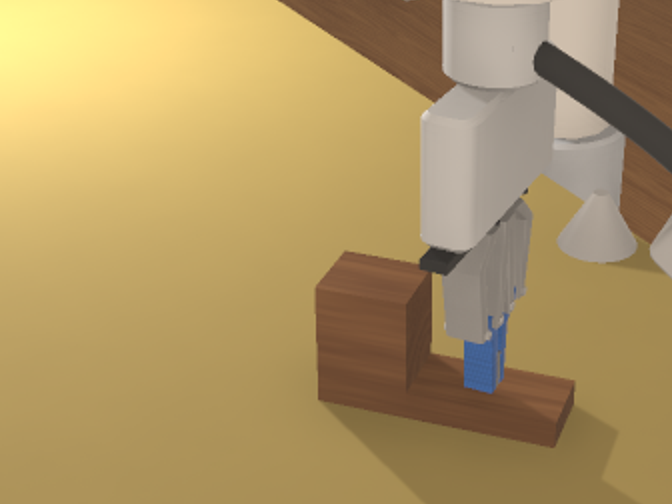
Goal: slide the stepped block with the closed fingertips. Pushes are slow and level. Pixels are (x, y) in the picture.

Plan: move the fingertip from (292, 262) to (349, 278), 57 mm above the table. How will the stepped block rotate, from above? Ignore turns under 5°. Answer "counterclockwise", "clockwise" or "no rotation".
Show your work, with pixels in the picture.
In the picture, it goes mostly right.
The center of mass is at (405, 351). Projected to the push's height, it's at (406, 296).
The push's line passes through the center of mass.
Pushing right, through the center of mass, slides it with almost no turn.
Answer: no rotation
